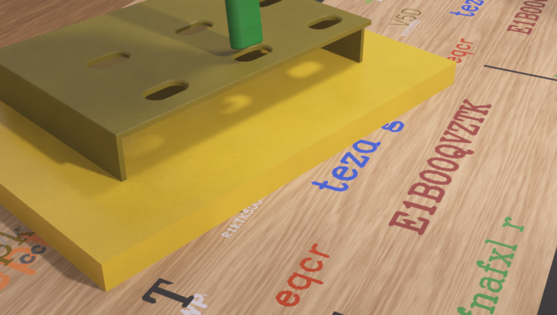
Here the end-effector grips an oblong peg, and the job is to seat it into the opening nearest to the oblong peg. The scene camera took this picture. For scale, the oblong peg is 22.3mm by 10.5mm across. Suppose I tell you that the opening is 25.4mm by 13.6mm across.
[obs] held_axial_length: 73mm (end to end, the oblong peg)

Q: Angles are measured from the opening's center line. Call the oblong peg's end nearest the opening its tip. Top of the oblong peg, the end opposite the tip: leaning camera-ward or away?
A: Away
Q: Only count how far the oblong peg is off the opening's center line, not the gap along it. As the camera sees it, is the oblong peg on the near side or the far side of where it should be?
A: the near side
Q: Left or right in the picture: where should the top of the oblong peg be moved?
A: Right
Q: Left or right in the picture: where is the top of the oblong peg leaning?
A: Left
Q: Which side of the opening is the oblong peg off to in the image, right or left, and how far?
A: Left, 2.8 mm
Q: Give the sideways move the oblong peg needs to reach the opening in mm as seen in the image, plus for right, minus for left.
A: +2.8 mm
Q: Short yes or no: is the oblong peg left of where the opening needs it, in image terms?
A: Yes
